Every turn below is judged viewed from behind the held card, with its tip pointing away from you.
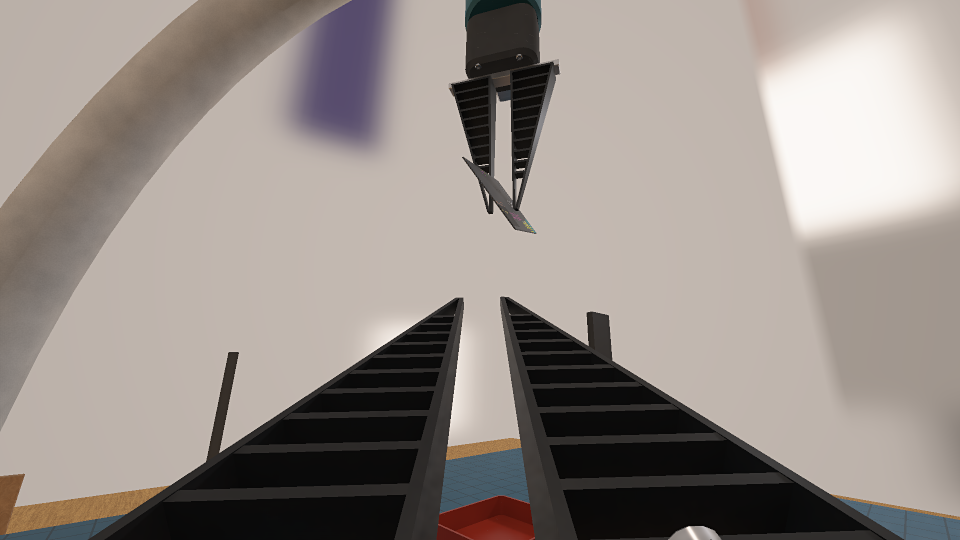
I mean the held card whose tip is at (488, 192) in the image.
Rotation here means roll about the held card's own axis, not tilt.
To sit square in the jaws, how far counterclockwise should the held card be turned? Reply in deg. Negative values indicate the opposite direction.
32
